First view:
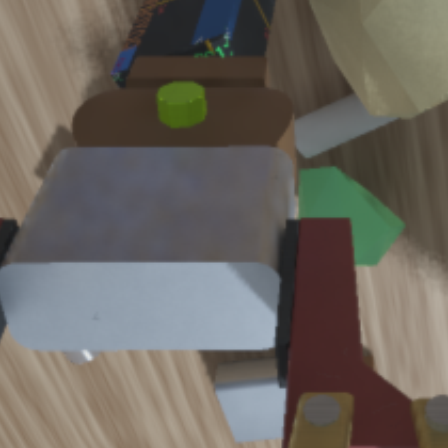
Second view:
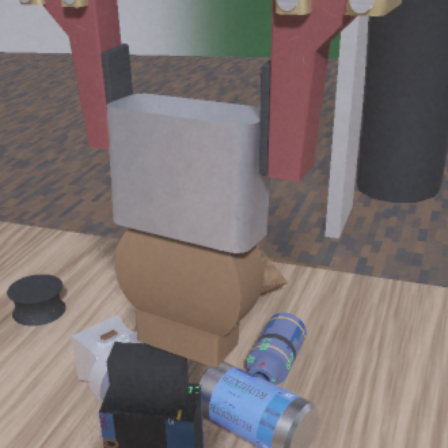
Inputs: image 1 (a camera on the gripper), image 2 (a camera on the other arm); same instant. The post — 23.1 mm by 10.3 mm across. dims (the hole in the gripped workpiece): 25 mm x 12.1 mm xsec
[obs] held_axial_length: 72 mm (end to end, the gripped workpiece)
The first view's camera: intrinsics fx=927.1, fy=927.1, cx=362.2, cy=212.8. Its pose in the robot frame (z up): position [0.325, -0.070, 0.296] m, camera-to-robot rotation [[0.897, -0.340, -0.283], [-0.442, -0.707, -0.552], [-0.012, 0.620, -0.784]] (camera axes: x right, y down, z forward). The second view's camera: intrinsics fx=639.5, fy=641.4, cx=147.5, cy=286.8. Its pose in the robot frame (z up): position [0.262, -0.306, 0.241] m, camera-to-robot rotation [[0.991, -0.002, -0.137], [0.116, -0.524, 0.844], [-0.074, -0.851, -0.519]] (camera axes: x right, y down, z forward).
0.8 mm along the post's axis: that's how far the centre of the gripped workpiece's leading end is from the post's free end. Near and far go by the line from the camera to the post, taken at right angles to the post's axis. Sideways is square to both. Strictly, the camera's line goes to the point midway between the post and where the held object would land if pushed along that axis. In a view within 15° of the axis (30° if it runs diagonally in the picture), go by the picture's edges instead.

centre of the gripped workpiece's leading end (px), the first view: [204, 88]
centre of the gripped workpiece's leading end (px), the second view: [187, 342]
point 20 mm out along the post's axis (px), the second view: [141, 298]
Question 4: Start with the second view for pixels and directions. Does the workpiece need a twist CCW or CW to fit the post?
It needs a 21° twist CCW.
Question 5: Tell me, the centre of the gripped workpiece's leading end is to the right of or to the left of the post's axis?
right
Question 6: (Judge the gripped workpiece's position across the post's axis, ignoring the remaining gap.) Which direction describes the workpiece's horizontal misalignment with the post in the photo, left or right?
Right
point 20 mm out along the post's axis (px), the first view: [154, 178]
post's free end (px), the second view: [146, 354]
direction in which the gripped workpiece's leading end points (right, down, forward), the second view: [0.03, 0.87, 0.49]
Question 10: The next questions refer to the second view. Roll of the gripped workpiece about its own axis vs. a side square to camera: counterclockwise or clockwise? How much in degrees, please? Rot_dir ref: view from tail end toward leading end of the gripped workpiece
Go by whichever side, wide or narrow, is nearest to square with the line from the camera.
30° clockwise
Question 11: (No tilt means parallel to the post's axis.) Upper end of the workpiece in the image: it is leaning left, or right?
right
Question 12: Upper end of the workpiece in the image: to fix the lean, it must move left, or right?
left
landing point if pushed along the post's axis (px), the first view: [205, 86]
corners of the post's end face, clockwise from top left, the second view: [114, 341], [186, 346], [181, 367], [106, 361]
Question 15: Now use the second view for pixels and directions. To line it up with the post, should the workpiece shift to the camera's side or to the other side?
the camera's side
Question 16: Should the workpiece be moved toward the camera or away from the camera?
toward the camera
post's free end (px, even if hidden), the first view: [171, 125]
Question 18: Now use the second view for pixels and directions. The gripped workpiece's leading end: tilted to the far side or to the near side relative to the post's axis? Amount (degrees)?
2° to the near side
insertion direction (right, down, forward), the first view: [0.01, -0.62, 0.78]
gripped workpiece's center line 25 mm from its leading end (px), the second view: [187, 270]
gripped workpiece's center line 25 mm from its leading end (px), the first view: [187, 148]
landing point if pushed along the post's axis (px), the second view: [187, 344]
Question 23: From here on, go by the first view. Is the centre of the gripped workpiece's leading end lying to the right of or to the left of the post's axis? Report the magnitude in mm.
4.6 mm right
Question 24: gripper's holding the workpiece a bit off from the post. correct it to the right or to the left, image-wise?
to the left
